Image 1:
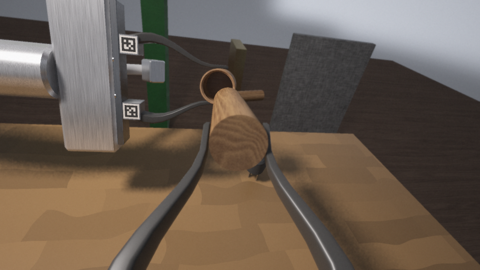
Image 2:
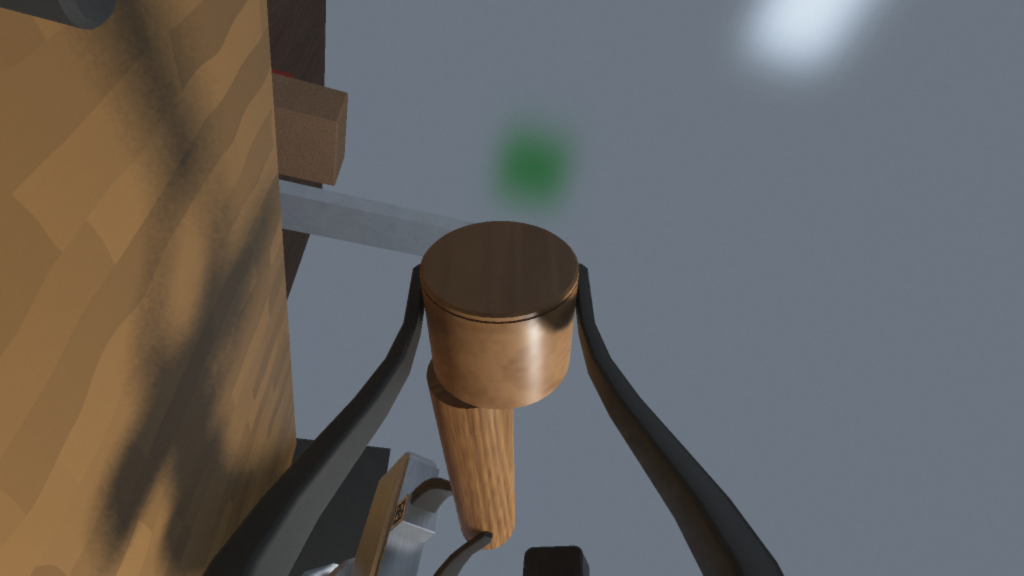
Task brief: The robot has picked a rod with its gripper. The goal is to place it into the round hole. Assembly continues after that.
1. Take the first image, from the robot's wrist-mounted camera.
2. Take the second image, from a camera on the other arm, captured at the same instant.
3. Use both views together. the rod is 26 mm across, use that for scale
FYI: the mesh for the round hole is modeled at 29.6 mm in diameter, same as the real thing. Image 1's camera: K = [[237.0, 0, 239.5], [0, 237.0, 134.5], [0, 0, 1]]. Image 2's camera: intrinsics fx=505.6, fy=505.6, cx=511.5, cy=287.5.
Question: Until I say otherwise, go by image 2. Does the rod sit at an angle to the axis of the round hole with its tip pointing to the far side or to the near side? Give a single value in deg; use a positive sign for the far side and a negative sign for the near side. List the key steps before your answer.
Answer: Tip at (469, 371)
50 mm back along its center line: (479, 449)
If it were straight, that would be at (476, 462)
The difference has a component of 11.6 px to the far side
At about 2.41 px/mm, that's 11.6 / 2.41 = 4.8 mm
Its tail end leans asin(4.8 / 50) = 6° that way, so its tip points to the near side
Final answer: -6
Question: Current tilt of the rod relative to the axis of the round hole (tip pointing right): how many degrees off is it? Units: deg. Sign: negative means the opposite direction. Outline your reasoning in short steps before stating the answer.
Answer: Tip at (469, 371)
50 mm back along its center line: (479, 449)
If it were straight, that would be at (476, 462)
The difference has a component of 2.6 px right
At about 2.71 px/mm, that's 2.6 / 2.71 = 1.0 mm
Its tail end leans asin(1.0 / 50) = 1° that way, so its tip points left
Final answer: -1
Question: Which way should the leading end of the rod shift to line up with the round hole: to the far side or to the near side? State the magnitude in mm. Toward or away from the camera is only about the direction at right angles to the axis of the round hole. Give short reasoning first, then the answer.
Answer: Tip at (469, 371), round hole at (501, 354)
Gap along the axis ≈ 20.4 mm
Pushed straight in, it lands at (465, 322)
Its miss has a component of 34.3 px to the far side
Scale that way ≈ 2.66 px/mm
Offset = 34.3 / 2.66 = 12.9 mm
Final answer: 12.9 mm to the near side
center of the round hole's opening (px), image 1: (217, 87)
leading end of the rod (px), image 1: (227, 101)
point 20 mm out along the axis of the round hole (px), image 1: (215, 89)
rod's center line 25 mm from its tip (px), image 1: (229, 106)
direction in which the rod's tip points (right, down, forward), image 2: [-0.01, -0.70, -0.71]
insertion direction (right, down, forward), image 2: [0.00, -0.77, -0.64]
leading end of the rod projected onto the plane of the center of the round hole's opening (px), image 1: (229, 98)
